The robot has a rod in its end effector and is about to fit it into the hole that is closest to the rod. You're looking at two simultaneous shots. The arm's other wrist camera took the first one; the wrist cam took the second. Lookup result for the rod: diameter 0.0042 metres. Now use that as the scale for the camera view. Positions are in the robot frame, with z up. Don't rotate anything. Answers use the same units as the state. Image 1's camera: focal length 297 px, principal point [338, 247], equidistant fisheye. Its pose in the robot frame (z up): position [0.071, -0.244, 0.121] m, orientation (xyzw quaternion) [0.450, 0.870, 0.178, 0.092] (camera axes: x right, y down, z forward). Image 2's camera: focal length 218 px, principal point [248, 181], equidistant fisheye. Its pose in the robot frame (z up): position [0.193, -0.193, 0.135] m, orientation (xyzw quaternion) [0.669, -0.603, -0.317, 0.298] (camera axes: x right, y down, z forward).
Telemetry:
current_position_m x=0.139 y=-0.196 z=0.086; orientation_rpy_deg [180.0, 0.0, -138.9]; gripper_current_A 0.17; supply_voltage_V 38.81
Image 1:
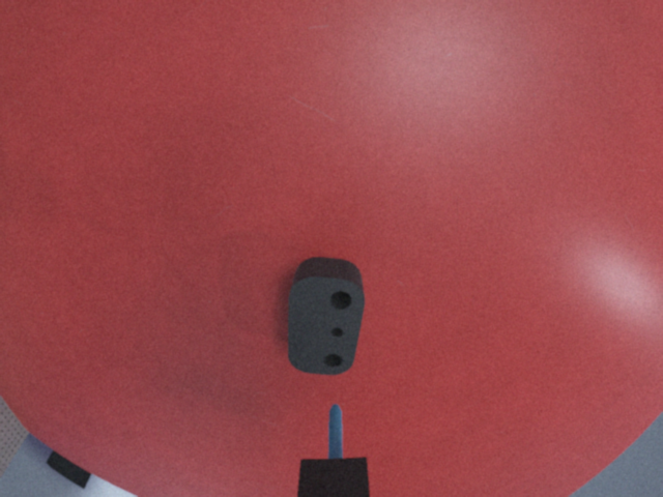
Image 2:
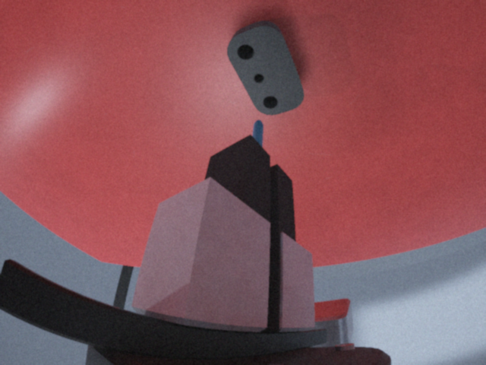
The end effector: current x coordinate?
0.139 m
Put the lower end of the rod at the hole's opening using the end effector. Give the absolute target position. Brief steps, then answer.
Now at x=0.139 y=-0.196 z=0.086
Move by x=0.001 y=0.001 z=-0.041
x: 0.139 + 0.001 = 0.140
y: -0.196 + 0.001 = -0.195
z: 0.086 - 0.041 = 0.045
Answer: x=0.140 y=-0.195 z=0.045
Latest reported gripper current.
0.17 A
